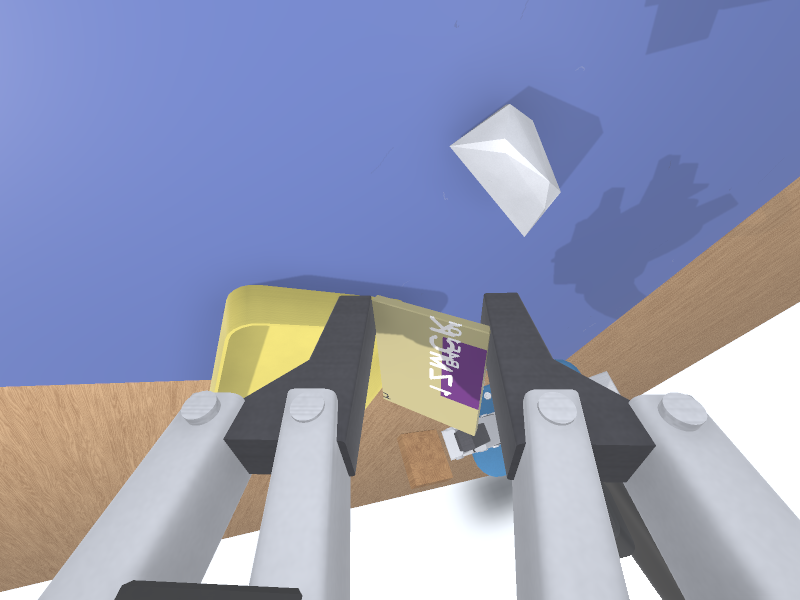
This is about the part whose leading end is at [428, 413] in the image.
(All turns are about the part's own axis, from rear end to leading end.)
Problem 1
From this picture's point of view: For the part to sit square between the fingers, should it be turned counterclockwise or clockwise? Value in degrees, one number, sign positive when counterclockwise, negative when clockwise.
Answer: 24.6
